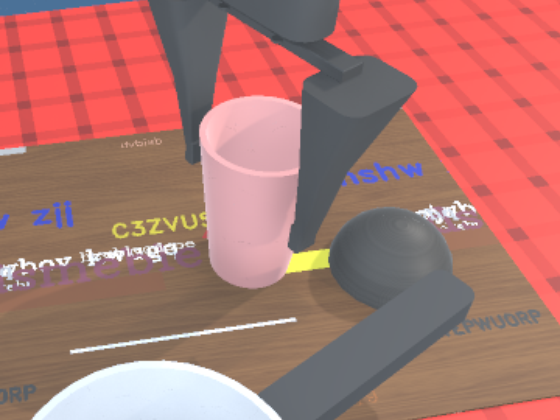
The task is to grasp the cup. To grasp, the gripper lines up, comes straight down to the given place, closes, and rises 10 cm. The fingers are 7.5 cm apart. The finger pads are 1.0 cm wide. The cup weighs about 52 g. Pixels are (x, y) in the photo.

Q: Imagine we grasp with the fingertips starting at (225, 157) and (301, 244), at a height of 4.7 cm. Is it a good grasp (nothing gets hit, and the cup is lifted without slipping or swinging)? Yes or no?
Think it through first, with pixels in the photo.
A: Way in: clear.
The fingers overlap it by 4.4 cm from their tips.
Width at the pads: 6.0 cm
Once gripped, the pads press on it head-on.
Weight: about 52 g
Center of mass: (255, 202), 0.2 cm horizontally from the middle of where it's gripped
The pads can hold that.
Answer: Yes
